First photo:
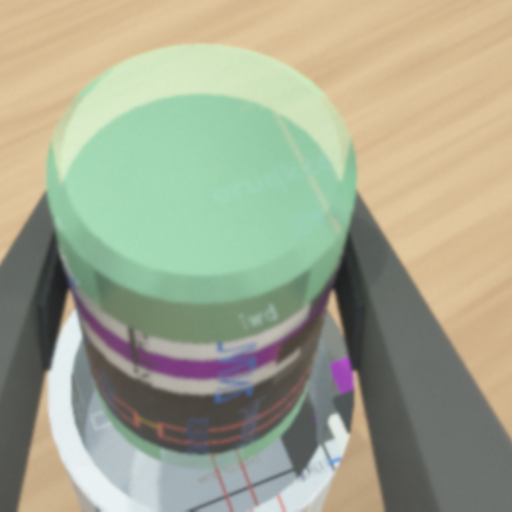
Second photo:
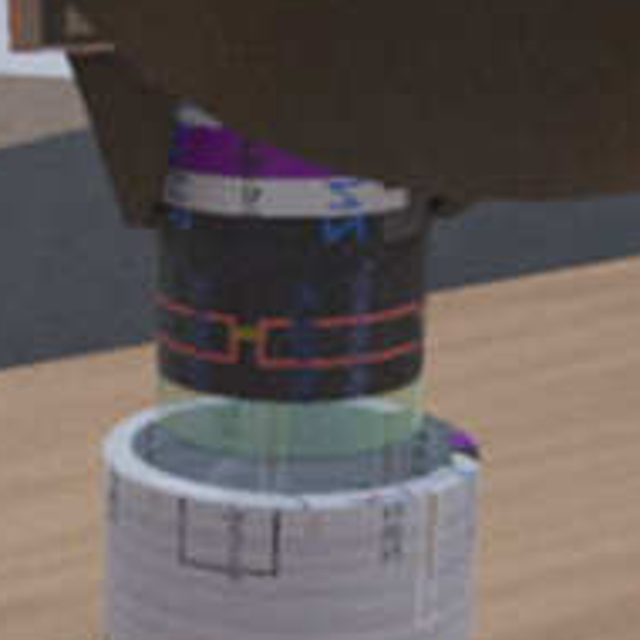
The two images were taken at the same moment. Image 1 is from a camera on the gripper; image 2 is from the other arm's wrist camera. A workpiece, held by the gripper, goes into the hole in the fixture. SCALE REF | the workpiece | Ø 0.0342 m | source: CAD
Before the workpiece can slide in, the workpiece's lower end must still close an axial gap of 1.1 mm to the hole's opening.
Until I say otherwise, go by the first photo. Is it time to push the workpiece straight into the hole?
Yes. It's lined up and straight, so guide it straight in.
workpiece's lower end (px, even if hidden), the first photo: [201, 360]
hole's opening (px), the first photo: [201, 377]
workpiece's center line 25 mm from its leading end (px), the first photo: [201, 288]
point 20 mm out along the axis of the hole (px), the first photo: [201, 323]
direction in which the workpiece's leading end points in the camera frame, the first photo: [0.00, 0.63, 0.77]
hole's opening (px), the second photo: [288, 443]
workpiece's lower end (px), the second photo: [286, 430]
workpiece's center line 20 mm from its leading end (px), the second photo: [290, 282]
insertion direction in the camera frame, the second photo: [0.04, 0.95, 0.32]
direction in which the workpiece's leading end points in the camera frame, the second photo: [0.04, 0.95, 0.32]
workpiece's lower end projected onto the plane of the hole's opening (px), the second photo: [285, 438]
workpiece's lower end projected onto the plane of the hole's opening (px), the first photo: [201, 363]
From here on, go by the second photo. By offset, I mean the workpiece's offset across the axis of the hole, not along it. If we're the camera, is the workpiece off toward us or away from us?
away from us
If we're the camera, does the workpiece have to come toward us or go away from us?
toward us
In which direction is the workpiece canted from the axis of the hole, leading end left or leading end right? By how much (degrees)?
0 degrees
